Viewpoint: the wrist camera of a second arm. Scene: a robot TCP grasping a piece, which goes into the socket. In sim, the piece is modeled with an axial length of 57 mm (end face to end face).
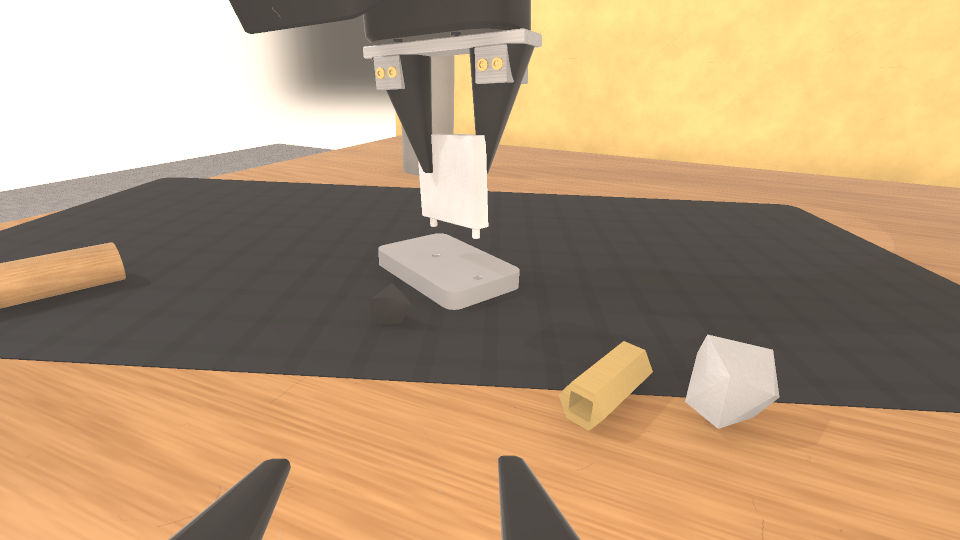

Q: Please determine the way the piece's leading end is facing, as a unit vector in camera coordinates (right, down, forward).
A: [0.03, 0.95, 0.32]
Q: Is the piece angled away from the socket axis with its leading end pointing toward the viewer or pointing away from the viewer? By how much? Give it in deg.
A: 4.8 degrees toward
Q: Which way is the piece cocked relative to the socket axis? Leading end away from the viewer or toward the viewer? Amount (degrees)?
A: 4.8 degrees toward
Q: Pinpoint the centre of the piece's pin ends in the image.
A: (453, 232)
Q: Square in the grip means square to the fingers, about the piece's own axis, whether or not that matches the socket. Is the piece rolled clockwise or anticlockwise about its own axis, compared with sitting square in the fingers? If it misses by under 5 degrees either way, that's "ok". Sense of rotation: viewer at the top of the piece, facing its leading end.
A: Clockwise
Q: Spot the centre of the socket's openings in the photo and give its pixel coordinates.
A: (455, 266)
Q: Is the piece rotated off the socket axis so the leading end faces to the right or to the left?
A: Right
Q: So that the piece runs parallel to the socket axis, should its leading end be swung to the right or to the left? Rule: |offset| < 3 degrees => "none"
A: Left
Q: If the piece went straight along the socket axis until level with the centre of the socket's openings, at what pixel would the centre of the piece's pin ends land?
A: (453, 265)
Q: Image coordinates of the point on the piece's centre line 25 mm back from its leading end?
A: (451, 191)
